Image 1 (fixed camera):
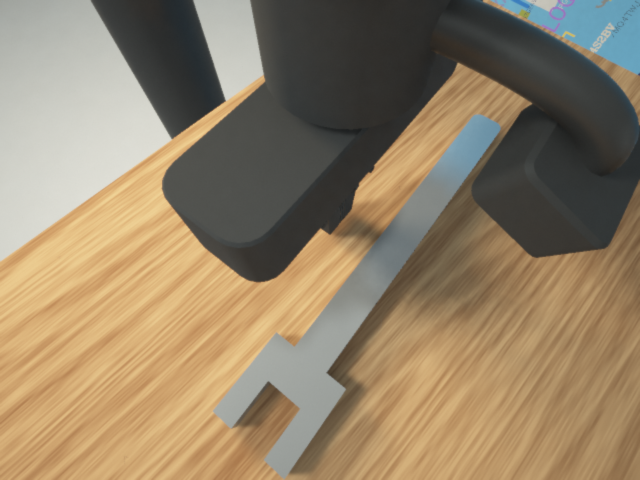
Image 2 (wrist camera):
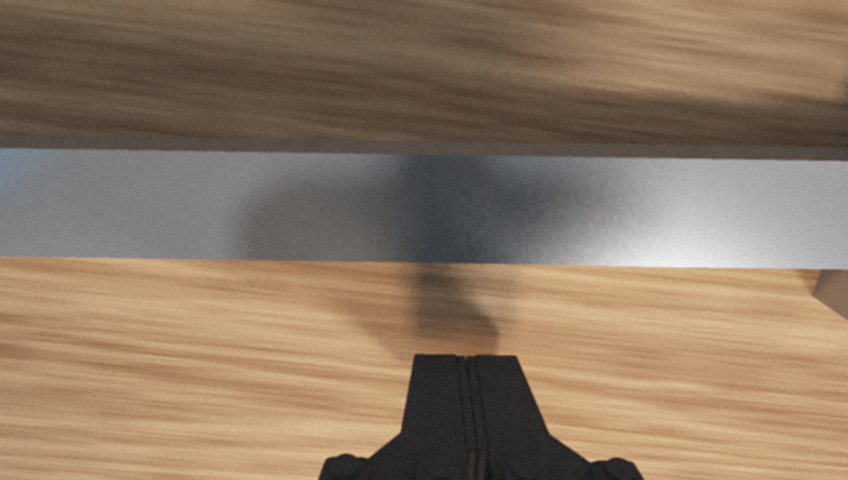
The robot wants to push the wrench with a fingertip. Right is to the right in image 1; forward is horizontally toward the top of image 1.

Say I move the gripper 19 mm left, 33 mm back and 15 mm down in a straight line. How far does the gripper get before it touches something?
About 15 mm
